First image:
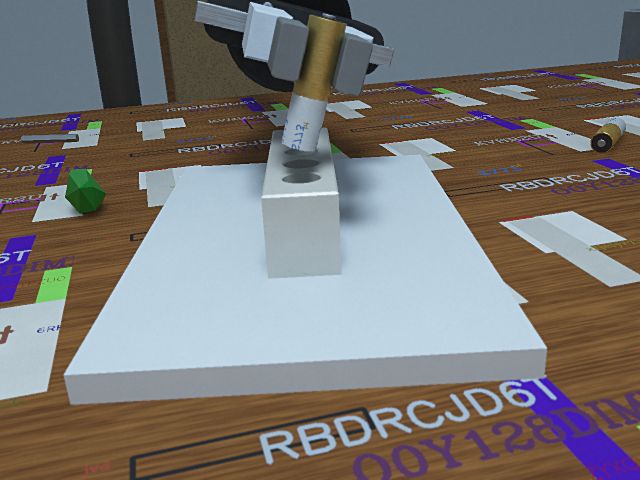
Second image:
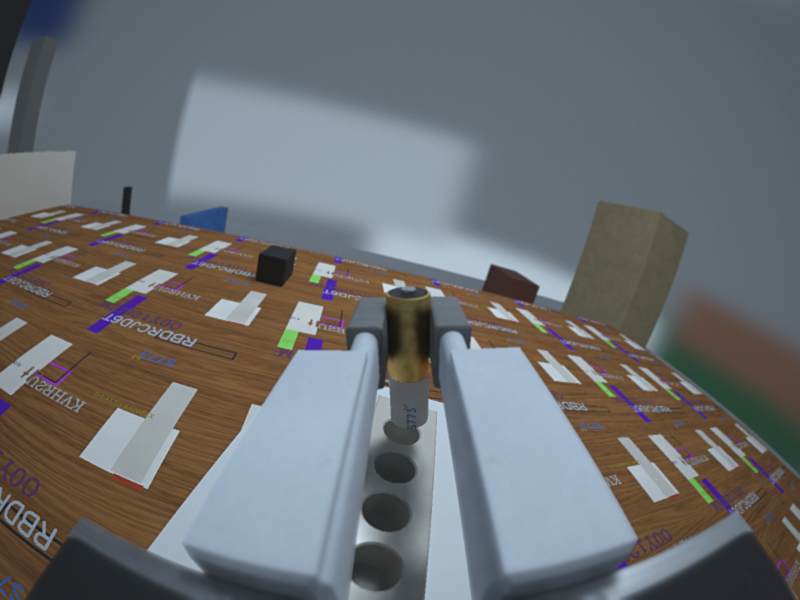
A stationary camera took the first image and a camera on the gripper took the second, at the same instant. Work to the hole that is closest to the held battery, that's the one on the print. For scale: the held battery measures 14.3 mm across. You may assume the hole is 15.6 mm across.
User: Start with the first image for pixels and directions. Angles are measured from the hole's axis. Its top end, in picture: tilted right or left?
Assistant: right
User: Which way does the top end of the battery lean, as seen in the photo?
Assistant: Right
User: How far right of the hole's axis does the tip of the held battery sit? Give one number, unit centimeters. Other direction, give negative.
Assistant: 0.0
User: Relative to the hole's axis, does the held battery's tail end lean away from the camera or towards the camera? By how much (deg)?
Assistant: Away, 1°
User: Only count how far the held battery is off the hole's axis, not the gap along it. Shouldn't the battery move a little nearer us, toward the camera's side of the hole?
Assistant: Yes
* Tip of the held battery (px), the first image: [298, 146]
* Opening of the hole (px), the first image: [301, 177]
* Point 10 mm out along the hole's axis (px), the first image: [299, 152]
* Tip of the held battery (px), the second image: [409, 417]
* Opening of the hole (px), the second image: [402, 430]
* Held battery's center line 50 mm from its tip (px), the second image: [408, 292]
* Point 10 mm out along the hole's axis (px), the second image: [408, 412]
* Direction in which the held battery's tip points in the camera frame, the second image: [0.02, 0.95, 0.30]
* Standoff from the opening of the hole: 1.1 cm
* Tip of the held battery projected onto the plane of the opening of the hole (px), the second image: [401, 438]
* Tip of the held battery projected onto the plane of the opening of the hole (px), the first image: [300, 173]
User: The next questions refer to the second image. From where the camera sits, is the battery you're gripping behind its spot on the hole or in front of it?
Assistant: In front
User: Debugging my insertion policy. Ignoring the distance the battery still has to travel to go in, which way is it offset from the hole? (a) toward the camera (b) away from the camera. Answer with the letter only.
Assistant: a
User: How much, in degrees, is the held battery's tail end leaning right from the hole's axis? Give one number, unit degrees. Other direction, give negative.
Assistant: -16
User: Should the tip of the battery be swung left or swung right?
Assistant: It should be swung left.
